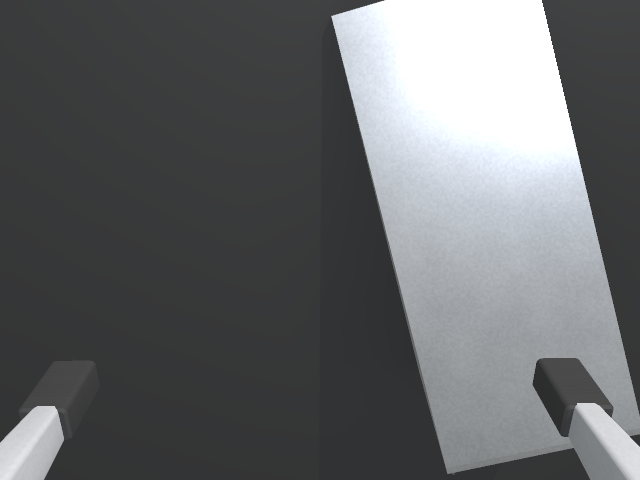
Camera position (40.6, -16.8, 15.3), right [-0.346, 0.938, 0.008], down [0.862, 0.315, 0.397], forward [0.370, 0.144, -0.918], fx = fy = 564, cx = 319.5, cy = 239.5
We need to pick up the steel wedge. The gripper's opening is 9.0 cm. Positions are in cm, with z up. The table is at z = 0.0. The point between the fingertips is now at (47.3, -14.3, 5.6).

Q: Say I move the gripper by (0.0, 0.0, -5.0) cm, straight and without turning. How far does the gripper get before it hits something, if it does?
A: About 2.5 cm
